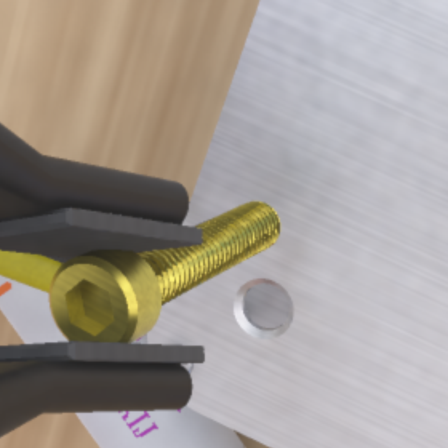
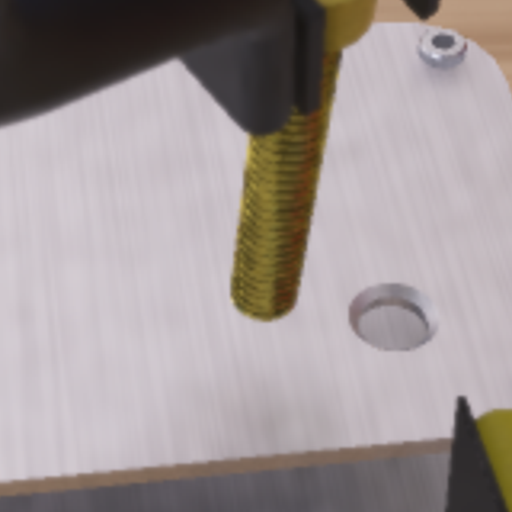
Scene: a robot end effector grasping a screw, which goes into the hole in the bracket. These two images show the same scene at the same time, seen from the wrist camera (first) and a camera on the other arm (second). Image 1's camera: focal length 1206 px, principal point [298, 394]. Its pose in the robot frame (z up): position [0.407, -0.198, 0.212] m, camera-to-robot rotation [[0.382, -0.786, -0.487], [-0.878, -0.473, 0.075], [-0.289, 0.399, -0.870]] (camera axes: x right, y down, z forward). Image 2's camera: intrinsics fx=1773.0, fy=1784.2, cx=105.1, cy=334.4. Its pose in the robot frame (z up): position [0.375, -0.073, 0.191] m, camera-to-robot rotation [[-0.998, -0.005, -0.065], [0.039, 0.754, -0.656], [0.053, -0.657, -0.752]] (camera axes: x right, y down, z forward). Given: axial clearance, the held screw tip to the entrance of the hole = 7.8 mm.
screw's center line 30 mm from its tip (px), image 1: [137, 284]
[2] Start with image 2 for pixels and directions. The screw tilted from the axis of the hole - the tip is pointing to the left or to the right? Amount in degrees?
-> left, 3.7°
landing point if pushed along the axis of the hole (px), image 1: [277, 212]
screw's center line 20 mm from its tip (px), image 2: [287, 137]
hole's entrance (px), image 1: [263, 309]
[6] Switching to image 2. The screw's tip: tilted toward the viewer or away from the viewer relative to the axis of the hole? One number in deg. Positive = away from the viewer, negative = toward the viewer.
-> +5.2
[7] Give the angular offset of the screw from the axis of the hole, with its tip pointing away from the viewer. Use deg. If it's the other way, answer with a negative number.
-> +5.2
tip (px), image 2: [263, 295]
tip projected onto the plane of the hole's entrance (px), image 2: [260, 354]
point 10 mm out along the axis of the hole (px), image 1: [239, 330]
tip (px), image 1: [259, 224]
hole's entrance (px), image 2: [393, 316]
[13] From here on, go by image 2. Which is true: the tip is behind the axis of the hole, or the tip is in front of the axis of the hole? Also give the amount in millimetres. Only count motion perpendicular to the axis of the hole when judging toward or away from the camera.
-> in front, 6 mm
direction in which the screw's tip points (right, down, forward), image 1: [0.37, -0.32, 0.88]
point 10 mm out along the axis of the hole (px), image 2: [404, 238]
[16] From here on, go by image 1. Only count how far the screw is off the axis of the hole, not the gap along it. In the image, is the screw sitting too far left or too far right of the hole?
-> Right
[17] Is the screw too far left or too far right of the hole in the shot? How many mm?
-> Right, 2 mm
